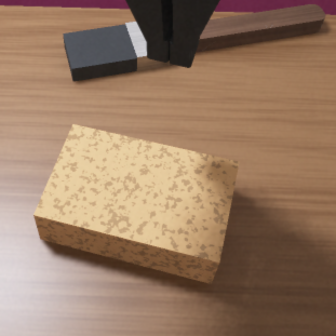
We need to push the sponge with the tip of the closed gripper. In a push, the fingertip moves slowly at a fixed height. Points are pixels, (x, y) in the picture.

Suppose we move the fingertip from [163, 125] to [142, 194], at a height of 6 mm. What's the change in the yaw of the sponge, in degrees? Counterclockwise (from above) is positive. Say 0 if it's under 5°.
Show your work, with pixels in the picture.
In the picture, it goes mostly down.
The center of mass is at [139, 200]. Projected to the push's height, it's at [138, 207].
The push's line passes through the center of mass.
Pushing down, through the center of mass, slides it with almost no turn.
Answer: 0
